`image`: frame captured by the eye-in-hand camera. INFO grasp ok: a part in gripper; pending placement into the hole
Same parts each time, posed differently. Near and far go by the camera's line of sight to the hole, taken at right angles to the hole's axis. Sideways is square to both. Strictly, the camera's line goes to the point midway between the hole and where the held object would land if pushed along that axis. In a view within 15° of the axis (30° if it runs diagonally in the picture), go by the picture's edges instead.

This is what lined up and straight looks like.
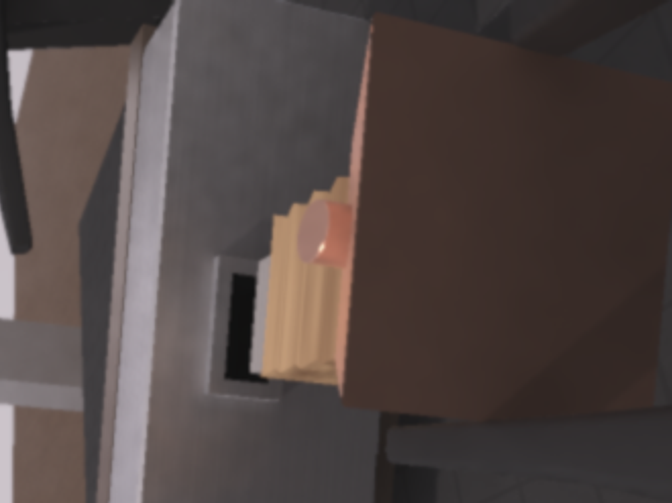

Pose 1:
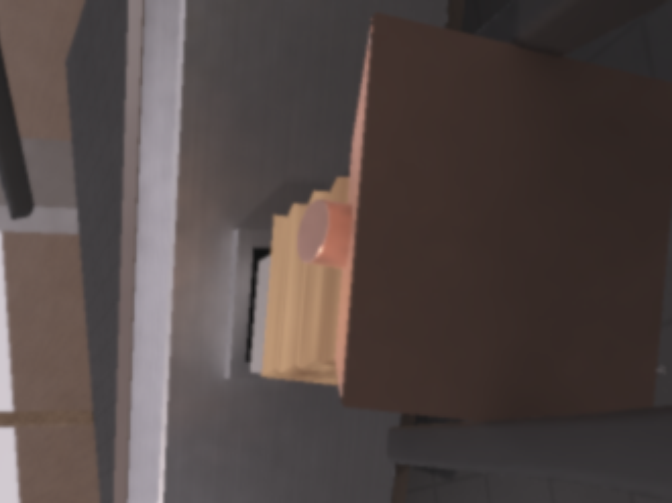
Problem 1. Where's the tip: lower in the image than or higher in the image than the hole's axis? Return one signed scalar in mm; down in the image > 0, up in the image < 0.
+3

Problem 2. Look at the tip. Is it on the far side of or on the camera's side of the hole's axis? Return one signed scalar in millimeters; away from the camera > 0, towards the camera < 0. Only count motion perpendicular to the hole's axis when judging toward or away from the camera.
0

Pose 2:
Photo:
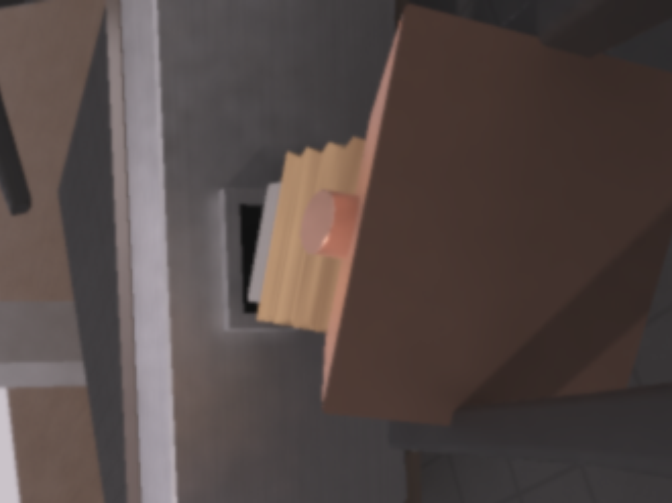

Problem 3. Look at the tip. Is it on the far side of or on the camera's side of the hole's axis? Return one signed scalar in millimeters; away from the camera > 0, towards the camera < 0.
-2

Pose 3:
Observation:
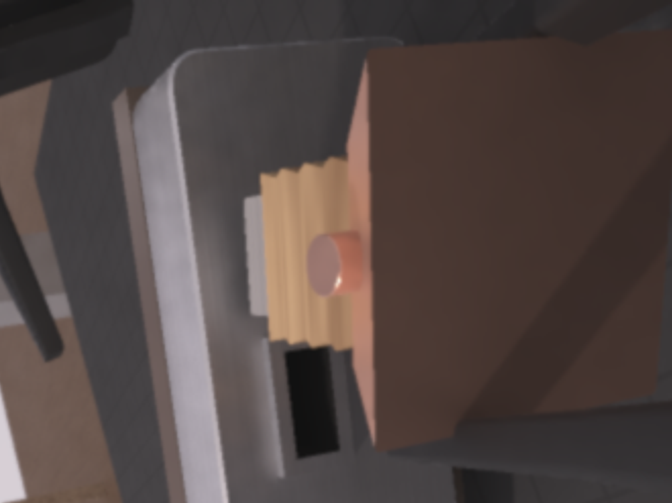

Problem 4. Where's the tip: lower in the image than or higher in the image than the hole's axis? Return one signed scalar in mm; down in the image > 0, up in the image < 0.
-29

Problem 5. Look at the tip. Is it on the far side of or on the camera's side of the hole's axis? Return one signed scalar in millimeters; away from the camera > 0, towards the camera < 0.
-8

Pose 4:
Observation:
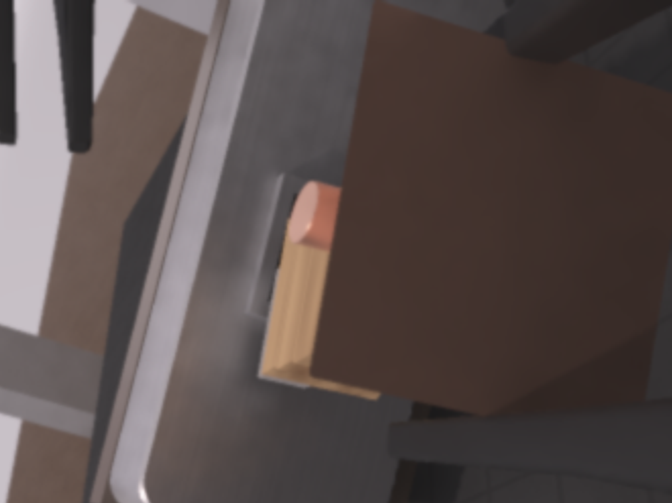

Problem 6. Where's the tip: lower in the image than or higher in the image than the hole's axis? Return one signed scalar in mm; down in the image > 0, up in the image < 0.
+12

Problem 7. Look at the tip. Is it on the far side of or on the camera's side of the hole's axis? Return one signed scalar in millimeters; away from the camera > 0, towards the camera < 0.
-9
